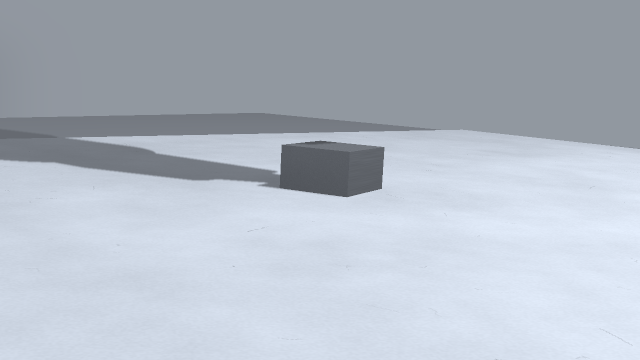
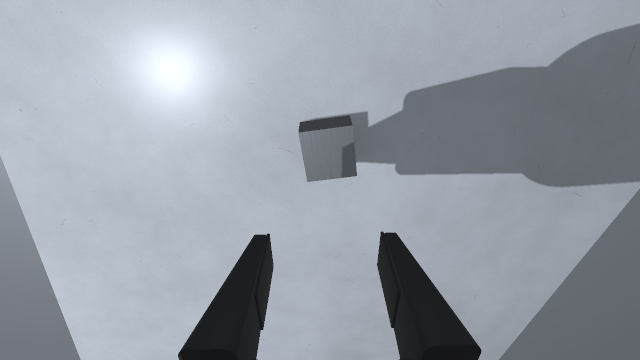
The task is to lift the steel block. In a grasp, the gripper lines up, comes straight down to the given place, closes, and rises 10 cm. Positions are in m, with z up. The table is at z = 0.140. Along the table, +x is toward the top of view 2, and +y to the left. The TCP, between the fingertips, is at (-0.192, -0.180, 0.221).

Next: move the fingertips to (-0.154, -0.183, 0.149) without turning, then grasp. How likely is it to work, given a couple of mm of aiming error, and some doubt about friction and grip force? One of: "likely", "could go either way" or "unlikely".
unlikely

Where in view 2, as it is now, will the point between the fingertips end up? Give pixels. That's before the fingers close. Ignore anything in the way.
(328, 103)

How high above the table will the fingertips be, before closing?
0.009 m

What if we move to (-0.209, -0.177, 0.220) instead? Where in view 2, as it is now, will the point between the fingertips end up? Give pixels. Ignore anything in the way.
(318, 277)

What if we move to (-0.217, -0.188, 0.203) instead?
(339, 261)
